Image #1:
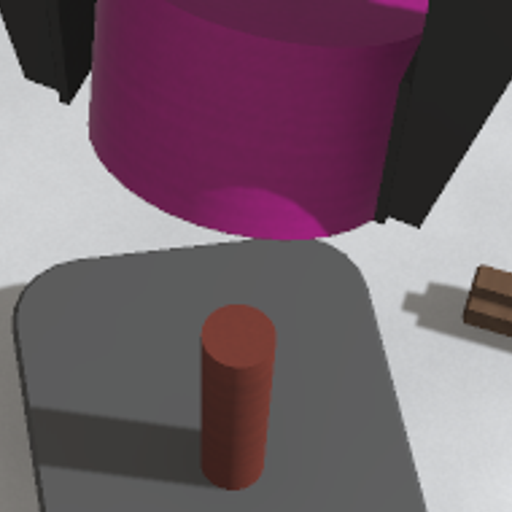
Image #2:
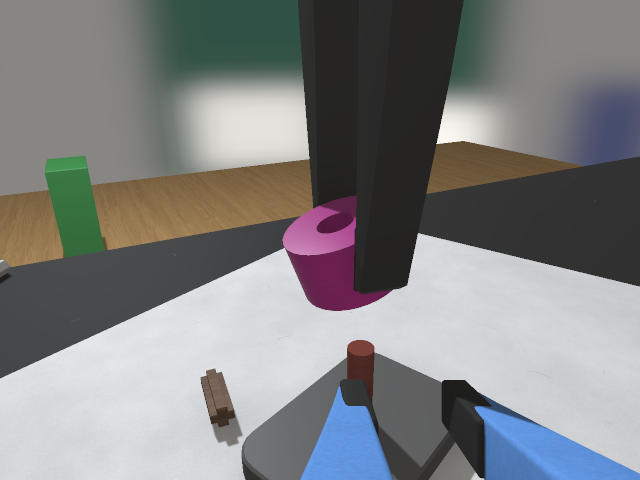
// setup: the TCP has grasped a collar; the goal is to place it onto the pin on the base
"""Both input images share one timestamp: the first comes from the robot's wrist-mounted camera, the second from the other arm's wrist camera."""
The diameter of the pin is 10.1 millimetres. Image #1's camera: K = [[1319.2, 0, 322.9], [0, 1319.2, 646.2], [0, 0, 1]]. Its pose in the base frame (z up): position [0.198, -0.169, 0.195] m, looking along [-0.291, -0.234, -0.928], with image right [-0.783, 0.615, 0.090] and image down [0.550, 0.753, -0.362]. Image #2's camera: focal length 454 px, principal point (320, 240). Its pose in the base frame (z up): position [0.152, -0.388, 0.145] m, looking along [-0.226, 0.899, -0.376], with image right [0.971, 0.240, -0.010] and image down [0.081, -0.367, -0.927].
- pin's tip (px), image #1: (239, 335)
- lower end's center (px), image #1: (246, 149)
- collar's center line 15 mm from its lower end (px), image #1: (268, 18)
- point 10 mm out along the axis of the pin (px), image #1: (241, 289)
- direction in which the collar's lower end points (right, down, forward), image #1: [-0.20, 0.63, 0.75]
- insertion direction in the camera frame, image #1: [-0.09, 0.36, 0.93]
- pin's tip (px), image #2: (360, 347)
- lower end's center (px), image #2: (354, 276)
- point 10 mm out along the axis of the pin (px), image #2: (361, 324)
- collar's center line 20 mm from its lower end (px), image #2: (336, 226)
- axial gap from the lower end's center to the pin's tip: 31 mm
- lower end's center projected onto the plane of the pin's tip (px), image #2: (353, 352)
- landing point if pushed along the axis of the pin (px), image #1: (238, 310)

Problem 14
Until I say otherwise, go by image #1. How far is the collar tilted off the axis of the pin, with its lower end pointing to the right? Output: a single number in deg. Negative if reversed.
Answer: -6

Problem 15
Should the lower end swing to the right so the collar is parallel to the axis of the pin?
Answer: yes

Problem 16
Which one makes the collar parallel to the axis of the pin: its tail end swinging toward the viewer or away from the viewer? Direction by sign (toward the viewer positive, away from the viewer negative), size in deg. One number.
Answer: +19

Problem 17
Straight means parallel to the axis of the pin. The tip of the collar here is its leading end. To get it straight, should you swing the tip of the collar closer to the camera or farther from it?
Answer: farther

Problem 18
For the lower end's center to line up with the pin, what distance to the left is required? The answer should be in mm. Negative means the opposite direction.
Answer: 0

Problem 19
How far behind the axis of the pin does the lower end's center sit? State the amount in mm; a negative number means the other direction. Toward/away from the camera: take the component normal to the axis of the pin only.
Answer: +4

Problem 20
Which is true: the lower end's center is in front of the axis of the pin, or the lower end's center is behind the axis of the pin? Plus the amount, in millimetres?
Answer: behind, 4 mm
